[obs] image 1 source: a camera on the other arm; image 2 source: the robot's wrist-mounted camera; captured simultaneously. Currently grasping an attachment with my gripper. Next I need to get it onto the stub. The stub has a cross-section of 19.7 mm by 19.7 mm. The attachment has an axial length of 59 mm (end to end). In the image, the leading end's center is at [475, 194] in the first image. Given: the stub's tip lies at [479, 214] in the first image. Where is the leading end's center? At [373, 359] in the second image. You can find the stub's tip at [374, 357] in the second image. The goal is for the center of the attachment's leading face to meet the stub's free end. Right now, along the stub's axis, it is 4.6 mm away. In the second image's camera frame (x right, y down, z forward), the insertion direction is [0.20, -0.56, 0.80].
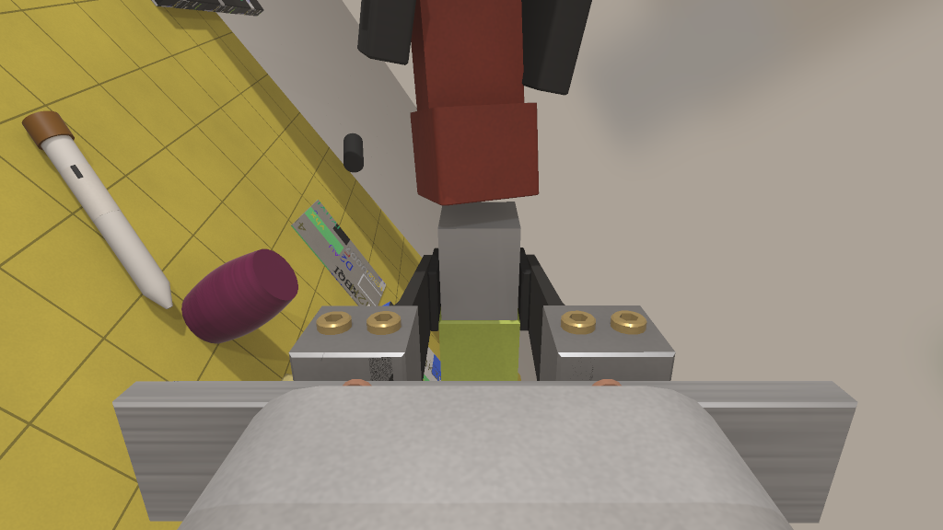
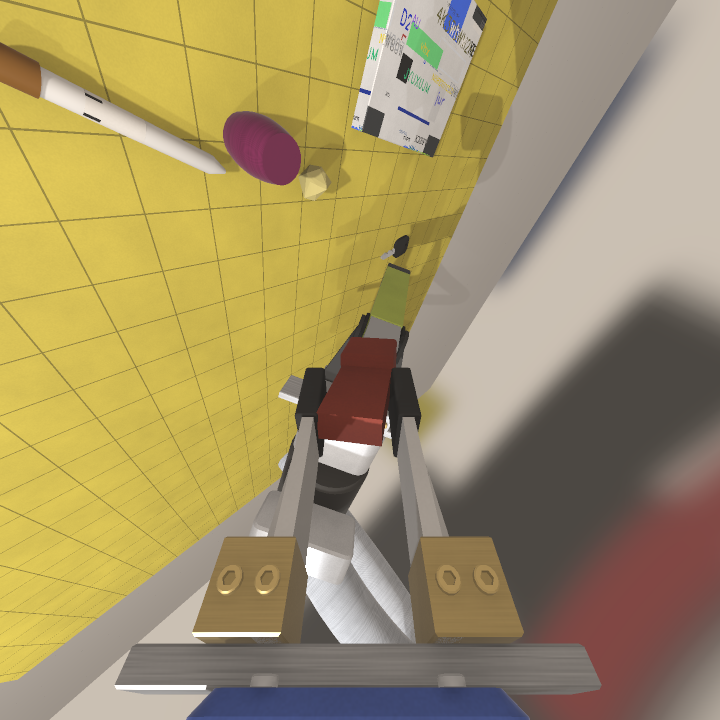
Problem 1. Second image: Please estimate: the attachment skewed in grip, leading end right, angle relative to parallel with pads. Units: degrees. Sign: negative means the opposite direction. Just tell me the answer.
11.2

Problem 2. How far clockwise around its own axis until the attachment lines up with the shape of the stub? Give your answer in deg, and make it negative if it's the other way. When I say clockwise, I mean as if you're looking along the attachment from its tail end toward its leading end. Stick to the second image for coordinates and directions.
20.3

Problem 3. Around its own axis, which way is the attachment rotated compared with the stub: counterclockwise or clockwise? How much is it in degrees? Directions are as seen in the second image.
Counterclockwise, 20.3 deg

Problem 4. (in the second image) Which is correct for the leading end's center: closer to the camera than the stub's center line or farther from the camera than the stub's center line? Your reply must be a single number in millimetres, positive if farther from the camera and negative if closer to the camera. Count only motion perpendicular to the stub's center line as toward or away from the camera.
-2.1

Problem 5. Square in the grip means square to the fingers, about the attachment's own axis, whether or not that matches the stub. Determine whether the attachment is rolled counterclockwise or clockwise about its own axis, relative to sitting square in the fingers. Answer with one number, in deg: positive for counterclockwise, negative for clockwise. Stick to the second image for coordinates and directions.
1.0

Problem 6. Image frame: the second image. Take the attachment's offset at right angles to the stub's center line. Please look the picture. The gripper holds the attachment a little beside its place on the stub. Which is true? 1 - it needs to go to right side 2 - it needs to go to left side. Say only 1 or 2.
1

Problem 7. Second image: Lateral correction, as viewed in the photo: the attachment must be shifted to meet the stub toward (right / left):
Right

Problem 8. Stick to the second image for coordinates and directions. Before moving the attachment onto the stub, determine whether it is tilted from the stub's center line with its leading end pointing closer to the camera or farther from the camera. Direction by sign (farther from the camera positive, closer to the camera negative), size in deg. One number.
10.4

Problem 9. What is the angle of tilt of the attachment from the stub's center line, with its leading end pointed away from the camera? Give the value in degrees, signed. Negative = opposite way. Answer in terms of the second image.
10.4
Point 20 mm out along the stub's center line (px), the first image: [479, 134]
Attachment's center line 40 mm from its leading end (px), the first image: [464, 21]
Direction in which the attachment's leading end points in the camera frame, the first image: [0.06, 0.96, 0.28]
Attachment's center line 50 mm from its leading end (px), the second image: [353, 415]
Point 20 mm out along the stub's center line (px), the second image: [369, 380]
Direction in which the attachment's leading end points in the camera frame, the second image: [0.19, -0.40, 0.90]
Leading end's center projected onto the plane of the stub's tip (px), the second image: [374, 354]
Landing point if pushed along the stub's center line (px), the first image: [475, 211]

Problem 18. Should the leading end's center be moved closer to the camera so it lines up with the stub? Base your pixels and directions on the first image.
Yes

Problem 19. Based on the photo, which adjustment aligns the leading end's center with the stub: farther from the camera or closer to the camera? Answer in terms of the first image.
Closer
